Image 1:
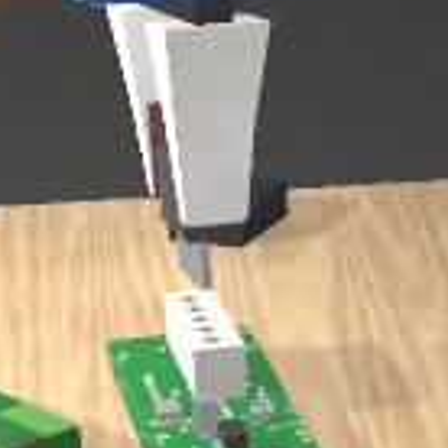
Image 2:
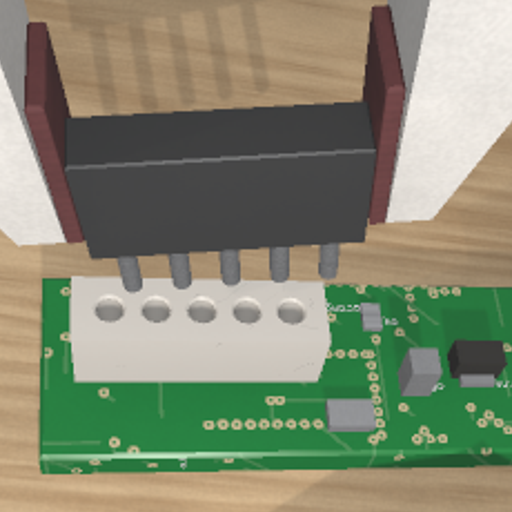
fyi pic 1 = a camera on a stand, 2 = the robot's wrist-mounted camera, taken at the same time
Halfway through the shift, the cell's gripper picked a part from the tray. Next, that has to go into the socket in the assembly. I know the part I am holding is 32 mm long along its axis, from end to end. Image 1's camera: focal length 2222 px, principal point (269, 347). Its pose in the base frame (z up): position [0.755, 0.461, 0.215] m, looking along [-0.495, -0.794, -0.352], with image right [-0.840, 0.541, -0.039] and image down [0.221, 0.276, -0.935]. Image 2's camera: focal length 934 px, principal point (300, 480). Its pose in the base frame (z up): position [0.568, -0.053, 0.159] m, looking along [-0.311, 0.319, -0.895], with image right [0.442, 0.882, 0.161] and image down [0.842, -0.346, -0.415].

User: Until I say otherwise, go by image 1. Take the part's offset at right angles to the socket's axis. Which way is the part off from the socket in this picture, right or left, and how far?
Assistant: Left, 1.6 mm
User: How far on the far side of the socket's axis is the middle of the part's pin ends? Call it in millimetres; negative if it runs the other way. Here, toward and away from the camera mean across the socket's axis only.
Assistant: -4.1
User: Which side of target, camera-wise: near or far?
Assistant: Near.
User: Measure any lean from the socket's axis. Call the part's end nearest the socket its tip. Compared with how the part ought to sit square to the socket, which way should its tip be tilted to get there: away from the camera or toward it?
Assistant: Away from the camera
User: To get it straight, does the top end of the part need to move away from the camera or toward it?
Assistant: Toward
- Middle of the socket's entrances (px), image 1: (203, 318)
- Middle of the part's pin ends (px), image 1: (195, 278)
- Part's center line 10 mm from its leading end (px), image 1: (191, 240)
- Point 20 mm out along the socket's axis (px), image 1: (199, 244)
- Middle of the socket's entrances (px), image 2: (202, 309)
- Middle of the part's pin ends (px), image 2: (231, 278)
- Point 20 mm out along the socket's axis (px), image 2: (210, 235)
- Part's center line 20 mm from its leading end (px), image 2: (224, 194)
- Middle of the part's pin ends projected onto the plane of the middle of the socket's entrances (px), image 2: (224, 320)
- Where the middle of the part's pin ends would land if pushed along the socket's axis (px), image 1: (197, 324)
